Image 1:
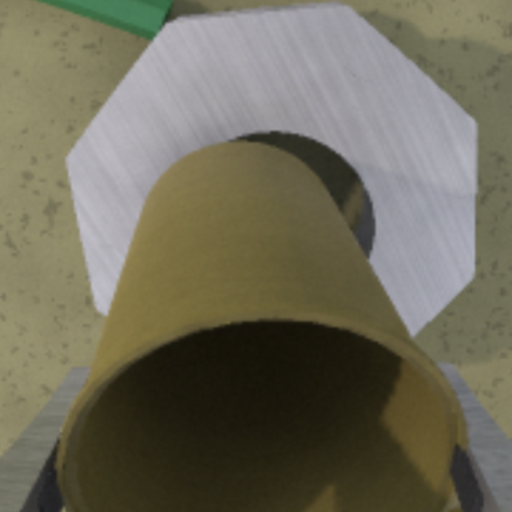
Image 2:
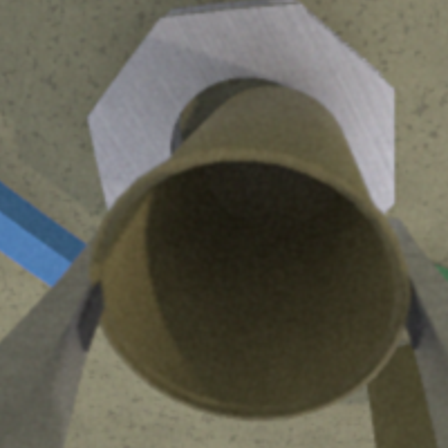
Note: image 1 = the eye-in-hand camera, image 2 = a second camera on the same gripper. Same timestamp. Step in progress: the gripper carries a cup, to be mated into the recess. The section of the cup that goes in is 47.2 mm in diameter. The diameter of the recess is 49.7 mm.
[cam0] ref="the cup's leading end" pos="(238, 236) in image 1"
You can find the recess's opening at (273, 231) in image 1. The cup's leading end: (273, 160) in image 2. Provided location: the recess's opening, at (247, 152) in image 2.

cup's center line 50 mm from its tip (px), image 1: (251, 359)
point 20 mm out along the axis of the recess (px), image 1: (273, 264)
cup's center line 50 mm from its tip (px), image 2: (259, 230)
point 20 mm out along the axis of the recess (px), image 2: (245, 178)
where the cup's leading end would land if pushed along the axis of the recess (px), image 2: (272, 154)
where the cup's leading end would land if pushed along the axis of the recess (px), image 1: (239, 228)
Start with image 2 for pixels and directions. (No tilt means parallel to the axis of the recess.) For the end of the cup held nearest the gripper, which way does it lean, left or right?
left
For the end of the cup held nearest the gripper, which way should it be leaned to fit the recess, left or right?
right
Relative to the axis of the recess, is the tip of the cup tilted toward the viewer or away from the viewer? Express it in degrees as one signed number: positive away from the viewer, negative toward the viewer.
4.4
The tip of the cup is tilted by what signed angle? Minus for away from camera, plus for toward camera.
-4.4°
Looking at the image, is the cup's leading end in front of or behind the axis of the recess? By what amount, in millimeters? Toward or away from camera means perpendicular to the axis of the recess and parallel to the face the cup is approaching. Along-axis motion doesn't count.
behind, 1 mm
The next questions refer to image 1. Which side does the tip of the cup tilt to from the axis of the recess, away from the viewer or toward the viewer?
toward
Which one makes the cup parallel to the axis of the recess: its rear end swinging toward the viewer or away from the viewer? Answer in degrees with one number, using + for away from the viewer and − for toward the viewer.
-4.1
